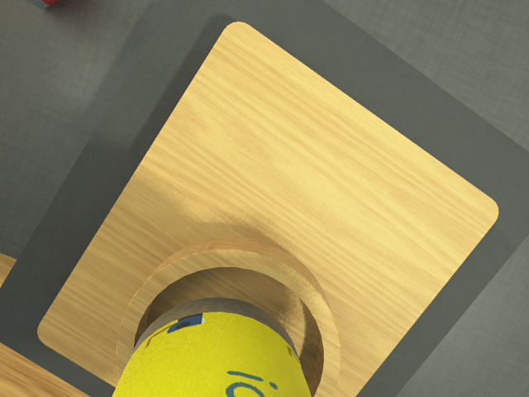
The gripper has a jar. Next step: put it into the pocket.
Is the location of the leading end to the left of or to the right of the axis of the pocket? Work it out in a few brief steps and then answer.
Leading end at (215, 374), pocket at (228, 358)
Gap along the axis ≈ 5.1 mm
Pushed straight in, it lands at (217, 365)
Its miss has a component of 9.2 px to the left
Scale that way ≈ 3.01 px/mm
Offset = 9.2 / 3.01 = 3.1 mm
Answer: Left
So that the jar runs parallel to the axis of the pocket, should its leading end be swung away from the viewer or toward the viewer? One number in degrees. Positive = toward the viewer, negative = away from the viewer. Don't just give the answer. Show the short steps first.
If it were straight, the jar would be seen about 34° from end-on
It's seen about 33° from end-on
Its rear end leans 34 - 33 = 1° toward the viewer, so its leading end points away from the viewer
Answer: +1
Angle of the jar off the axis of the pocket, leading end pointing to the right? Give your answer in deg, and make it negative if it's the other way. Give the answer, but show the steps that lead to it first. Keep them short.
Leading end at (215, 374)
10 mm back along its center line: (214, 395)
If it were straight, that would be at (210, 395)
The difference has a component of 3.4 px to the right
At about 3.39 px/mm, that's 3.4 / 3.39 = 1.0 mm
Its rear end leans asin(1.0 / 10) = 6° that way, so its leading end points to the left
Answer: -6
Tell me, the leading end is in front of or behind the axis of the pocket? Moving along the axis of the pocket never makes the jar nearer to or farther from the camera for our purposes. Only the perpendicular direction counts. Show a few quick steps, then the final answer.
Leading end at (215, 374), pocket at (228, 358)
Gap along the axis ≈ 5.1 mm
Pushed straight in, it lands at (217, 365)
Its miss has a component of 9.1 px away from the viewer
Scale that way ≈ 2.76 px/mm
Offset = 9.1 / 2.76 = 3.3 mm
Answer: Behind
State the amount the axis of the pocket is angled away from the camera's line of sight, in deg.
32°
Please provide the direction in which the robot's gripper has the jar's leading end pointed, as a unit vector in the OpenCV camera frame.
[-0.09, -0.15, 0.98]
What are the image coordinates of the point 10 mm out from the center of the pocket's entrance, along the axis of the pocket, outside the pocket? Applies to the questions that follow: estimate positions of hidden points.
(225, 376)
